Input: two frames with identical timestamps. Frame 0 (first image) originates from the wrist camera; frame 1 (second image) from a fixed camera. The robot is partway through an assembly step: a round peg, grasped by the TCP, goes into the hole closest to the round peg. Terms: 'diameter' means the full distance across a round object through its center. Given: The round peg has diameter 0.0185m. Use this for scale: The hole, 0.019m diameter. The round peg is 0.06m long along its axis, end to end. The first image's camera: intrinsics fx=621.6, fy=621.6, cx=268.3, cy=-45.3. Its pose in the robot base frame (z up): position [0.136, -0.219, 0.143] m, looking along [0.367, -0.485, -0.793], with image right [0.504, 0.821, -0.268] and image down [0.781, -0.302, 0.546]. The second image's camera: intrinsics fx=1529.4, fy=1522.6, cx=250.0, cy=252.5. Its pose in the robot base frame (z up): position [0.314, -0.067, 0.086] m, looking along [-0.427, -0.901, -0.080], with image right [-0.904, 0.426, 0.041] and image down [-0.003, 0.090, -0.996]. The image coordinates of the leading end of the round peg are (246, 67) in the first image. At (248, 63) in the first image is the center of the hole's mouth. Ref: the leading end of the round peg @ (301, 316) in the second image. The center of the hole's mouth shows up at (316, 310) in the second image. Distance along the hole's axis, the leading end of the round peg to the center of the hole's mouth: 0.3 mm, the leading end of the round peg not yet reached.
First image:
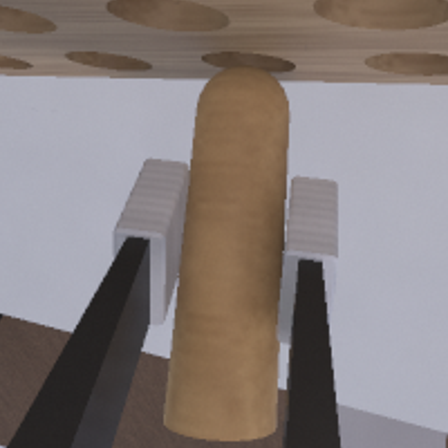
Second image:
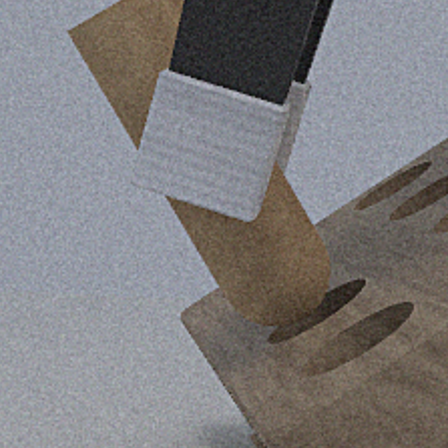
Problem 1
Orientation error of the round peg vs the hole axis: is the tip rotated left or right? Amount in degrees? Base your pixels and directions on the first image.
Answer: 1 deg left
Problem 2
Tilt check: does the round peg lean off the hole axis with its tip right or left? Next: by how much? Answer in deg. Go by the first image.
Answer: 1 deg left
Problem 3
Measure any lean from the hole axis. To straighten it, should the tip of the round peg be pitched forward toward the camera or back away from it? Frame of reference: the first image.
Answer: The tip should be pitched forward toward the camera.
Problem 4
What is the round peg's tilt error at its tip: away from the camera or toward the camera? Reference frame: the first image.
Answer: The tip is off by 3° away from the camera.
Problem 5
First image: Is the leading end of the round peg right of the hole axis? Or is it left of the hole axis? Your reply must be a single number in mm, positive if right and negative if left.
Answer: -0.4
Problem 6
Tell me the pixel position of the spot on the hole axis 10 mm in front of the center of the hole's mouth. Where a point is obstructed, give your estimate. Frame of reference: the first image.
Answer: (243, 114)
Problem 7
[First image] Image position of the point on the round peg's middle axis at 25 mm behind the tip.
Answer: (236, 198)
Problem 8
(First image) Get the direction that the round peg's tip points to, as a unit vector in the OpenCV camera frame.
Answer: [0.06, -0.91, 0.41]
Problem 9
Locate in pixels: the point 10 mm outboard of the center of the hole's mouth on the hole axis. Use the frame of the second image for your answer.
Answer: (284, 260)
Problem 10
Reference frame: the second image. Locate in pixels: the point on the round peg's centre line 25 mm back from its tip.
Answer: (226, 188)
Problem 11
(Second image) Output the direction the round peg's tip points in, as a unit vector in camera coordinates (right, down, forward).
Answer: [0.50, 0.85, 0.18]
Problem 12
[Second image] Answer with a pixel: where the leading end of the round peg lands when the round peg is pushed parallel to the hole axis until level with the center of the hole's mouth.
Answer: (302, 318)
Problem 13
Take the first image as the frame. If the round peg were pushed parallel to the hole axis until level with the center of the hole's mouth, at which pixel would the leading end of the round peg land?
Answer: (246, 65)
